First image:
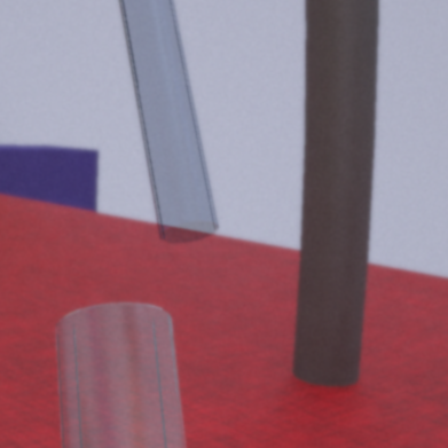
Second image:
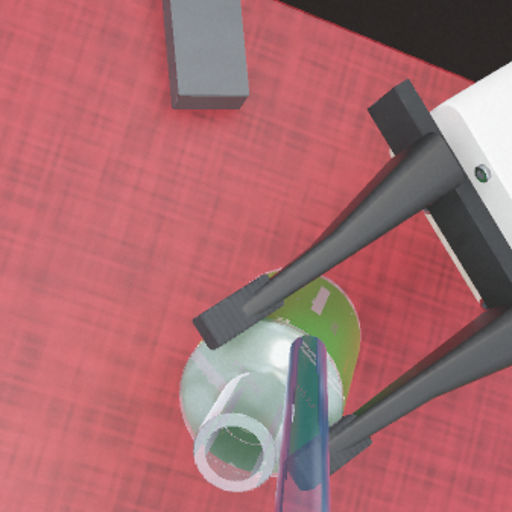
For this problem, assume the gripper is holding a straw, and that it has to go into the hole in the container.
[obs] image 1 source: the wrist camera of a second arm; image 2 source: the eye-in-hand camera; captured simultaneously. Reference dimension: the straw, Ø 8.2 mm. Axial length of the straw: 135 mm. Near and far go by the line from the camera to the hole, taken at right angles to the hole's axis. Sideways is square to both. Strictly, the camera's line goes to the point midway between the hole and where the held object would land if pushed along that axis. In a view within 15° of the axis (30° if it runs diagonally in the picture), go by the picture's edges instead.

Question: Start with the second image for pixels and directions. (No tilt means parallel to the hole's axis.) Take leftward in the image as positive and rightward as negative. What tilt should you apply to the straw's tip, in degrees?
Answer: -5.8°
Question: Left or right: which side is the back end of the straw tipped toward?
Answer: Right
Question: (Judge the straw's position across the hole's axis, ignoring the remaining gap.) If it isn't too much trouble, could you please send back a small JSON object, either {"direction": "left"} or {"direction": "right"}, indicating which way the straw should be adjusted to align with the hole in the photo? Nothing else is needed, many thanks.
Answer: {"direction": "left"}
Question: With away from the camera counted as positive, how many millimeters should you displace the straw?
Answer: 29.6 mm
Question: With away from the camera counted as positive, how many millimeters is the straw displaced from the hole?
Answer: -29.6 mm
